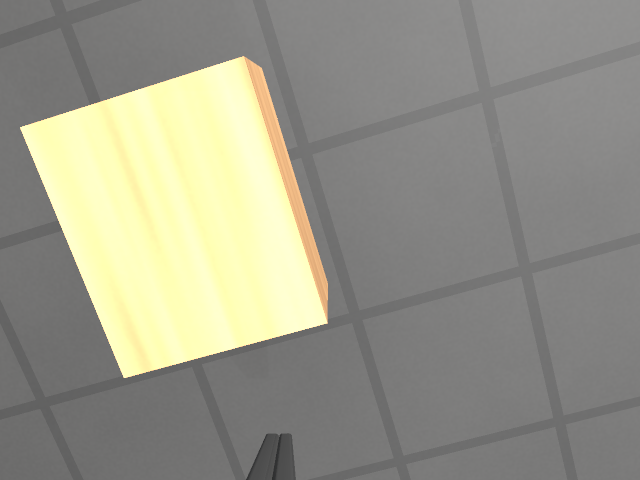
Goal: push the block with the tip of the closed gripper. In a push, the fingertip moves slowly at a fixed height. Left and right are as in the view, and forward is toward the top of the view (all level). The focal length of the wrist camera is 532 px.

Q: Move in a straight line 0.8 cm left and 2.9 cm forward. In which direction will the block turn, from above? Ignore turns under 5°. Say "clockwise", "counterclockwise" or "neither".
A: neither

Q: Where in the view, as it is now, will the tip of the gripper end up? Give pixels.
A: (230, 298)
